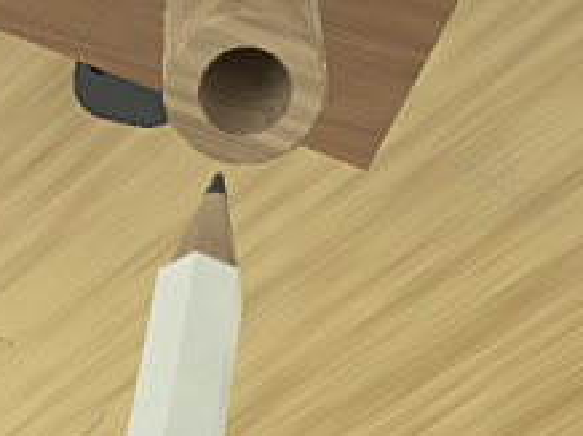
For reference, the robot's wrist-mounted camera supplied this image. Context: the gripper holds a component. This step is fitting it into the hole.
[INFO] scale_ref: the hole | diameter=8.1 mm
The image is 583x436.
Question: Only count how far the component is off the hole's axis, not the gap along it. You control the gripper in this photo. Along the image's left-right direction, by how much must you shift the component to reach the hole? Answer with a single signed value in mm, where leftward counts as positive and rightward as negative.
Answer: -2.4 mm
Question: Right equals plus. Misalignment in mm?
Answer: -2.4 mm
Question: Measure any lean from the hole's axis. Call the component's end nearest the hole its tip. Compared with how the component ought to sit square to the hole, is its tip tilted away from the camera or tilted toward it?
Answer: Toward it
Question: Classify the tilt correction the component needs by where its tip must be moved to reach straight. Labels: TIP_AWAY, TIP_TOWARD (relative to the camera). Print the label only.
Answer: TIP_AWAY
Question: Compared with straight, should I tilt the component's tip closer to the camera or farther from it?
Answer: Farther from the camera.
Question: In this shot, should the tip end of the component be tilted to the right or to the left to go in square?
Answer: It should be tilted to the left.
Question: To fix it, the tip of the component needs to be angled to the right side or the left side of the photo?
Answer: It needs to be angled to the left side.
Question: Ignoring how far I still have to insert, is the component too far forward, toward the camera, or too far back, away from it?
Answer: It's too far back.
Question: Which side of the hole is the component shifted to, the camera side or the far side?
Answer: The far side, 3.0 mm.
